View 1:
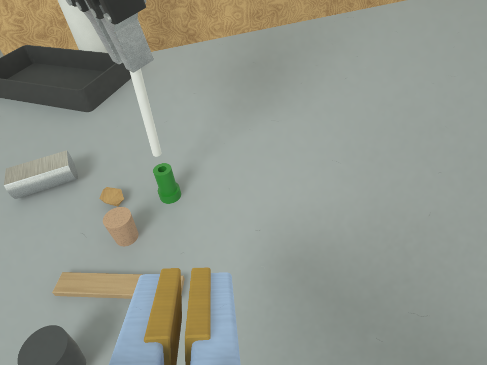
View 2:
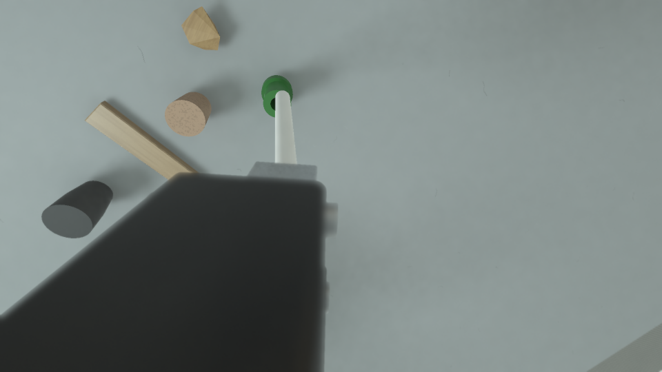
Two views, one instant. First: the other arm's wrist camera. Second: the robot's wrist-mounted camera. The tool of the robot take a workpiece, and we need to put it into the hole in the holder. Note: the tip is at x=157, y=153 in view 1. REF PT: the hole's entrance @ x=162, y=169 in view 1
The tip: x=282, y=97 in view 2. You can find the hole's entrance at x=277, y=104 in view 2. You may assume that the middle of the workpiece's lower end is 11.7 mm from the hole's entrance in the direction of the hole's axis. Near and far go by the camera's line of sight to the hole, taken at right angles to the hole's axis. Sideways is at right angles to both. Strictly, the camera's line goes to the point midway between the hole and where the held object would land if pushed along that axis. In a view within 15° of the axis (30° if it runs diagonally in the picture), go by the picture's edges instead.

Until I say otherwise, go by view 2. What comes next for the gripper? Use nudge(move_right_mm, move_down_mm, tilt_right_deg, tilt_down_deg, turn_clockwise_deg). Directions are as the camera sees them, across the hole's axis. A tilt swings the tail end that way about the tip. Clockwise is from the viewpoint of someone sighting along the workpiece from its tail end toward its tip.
nudge(-3.3, 6.4, 0, -6, 0)
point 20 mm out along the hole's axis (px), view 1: x=156, y=150
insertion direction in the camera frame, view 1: [0.07, 0.71, 0.70]
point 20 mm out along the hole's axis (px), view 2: x=277, y=115
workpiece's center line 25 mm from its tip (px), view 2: x=283, y=117
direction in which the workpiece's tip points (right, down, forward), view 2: [-0.15, -0.60, 0.79]
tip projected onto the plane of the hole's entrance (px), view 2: x=282, y=92
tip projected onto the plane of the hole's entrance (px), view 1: x=160, y=164
